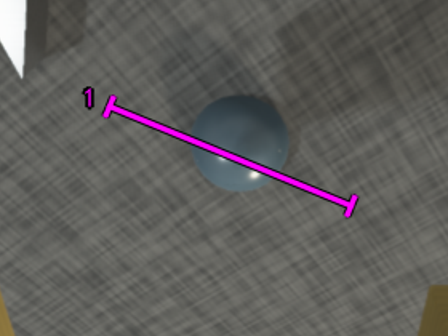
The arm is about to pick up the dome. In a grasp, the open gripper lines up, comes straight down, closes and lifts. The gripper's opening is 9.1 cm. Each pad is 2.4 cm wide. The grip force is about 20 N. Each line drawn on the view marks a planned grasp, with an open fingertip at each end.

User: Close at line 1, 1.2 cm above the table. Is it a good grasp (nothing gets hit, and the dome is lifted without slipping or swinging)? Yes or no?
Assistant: No
